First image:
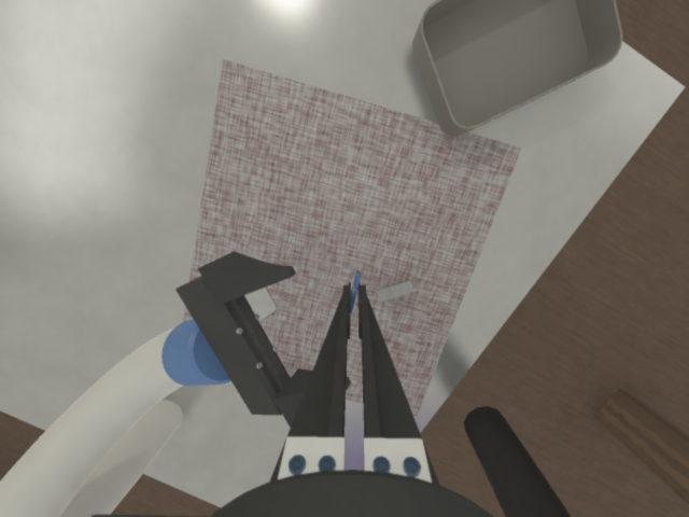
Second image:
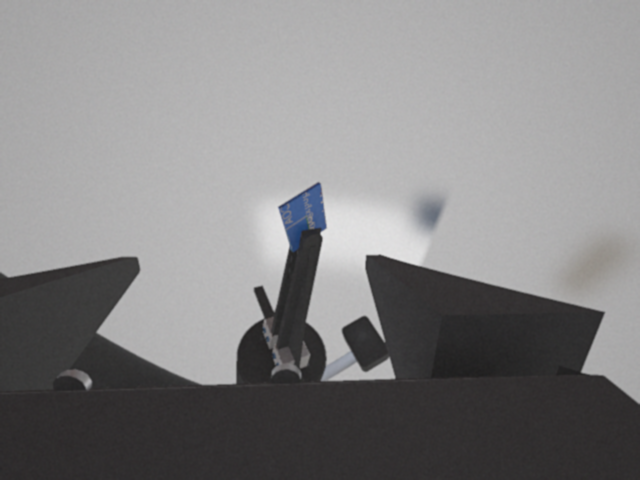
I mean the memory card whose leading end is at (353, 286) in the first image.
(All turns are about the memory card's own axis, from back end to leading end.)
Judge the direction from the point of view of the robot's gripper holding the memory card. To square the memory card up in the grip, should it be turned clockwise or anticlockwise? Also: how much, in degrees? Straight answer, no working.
Anticlockwise, 13°
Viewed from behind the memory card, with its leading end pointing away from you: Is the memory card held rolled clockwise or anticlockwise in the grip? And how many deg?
Clockwise, 13°
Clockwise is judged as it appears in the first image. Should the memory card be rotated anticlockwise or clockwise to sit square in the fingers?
Anticlockwise
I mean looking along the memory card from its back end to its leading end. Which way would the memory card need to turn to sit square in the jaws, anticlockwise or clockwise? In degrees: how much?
Anticlockwise, 13°
